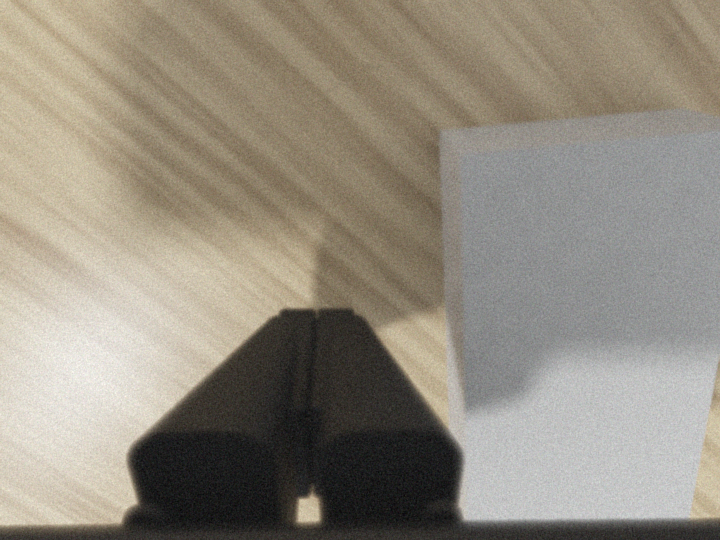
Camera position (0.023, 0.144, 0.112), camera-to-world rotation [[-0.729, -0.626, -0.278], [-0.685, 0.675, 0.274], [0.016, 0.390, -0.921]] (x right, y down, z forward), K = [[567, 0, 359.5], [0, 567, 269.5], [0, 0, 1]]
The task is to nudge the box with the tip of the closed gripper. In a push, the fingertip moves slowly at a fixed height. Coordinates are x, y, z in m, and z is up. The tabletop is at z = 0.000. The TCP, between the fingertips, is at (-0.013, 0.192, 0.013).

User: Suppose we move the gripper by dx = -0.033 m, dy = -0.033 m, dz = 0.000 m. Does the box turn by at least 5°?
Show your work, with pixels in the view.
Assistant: The push goes from (318, 349) to (547, 341).
In the view, it goes mostly right.
The center of mass is at (569, 336). Projected to the push's height, it's at (571, 340).
The push's line passes through the center of mass.
Pushing right, through the center of mass, slides it with almost no turn.
Answer: No
